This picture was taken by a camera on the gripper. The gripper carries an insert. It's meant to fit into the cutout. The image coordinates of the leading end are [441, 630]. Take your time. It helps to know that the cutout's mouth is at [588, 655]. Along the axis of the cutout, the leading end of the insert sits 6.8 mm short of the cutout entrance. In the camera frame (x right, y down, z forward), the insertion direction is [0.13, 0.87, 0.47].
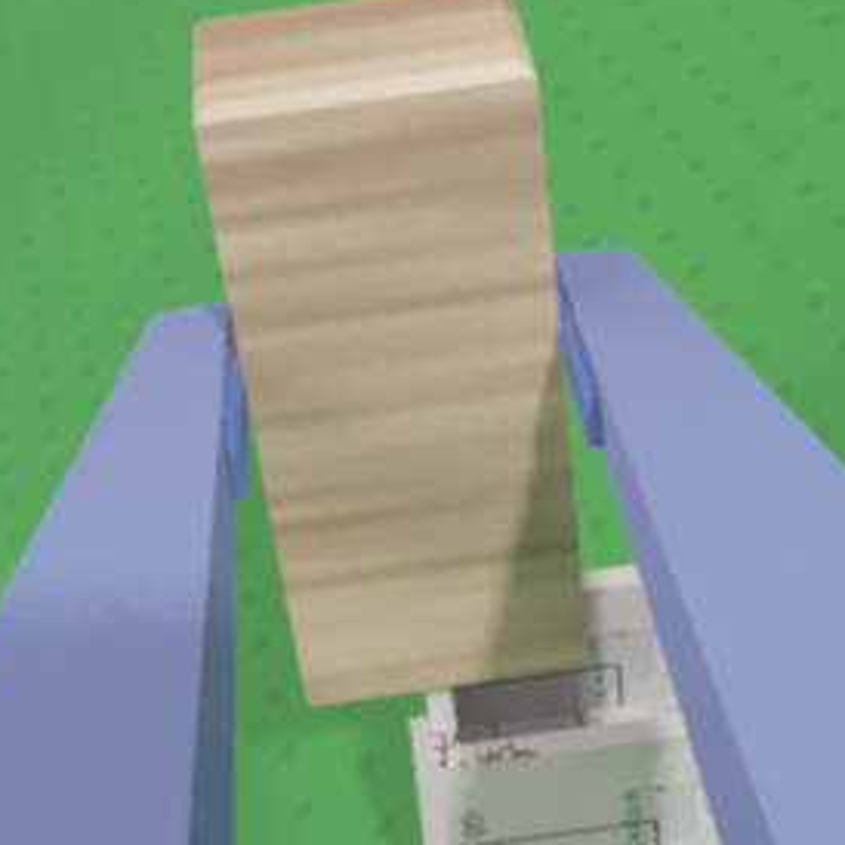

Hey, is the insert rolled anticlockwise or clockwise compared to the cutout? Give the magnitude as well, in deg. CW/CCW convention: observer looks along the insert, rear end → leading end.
0.0°
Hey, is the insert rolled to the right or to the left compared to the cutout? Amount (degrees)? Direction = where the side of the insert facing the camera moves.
0.0°
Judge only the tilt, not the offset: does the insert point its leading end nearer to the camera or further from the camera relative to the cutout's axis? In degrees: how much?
0.0°
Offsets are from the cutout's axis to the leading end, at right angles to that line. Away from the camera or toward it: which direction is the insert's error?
Toward the camera.
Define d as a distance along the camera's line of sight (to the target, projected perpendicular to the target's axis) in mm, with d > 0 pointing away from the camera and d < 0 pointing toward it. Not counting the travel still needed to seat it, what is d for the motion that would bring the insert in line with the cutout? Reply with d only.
1
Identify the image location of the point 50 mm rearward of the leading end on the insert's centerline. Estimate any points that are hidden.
[383, 226]
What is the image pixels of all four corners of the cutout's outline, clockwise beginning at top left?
[439, 610], [708, 573], [749, 704], [458, 745]
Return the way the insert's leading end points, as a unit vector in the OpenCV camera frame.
[0.13, 0.87, 0.47]
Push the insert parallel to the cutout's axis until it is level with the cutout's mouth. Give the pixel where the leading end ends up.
[447, 678]
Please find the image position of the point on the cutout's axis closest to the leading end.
[583, 607]
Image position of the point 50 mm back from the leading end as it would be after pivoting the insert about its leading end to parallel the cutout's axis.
[383, 226]
